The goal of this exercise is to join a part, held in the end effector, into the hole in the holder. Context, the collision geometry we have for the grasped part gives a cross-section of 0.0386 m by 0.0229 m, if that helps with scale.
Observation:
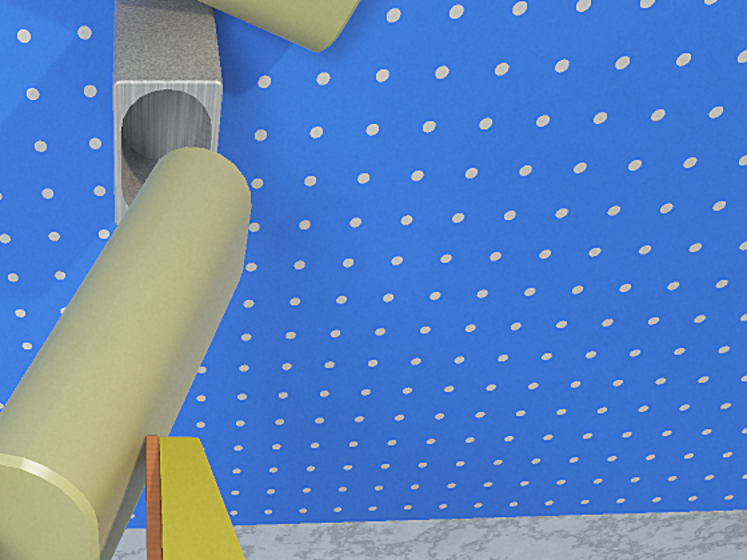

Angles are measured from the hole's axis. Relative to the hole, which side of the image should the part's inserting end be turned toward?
Left
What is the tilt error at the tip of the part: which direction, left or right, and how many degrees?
Right, 20.4°
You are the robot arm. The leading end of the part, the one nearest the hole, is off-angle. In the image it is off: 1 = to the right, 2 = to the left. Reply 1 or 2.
1
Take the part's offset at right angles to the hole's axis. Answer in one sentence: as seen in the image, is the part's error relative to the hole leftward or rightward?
Its error is rightward.
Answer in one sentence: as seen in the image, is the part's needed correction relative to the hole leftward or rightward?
Its needed correction is leftward.
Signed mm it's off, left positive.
-7.1 mm
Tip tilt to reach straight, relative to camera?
2.8° toward the camera.
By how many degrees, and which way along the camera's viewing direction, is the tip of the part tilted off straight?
2.8° away from the camera
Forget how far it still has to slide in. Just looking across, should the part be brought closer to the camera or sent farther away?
farther away
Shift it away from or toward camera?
Away
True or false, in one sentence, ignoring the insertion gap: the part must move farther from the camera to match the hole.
True, it must move farther from the camera.
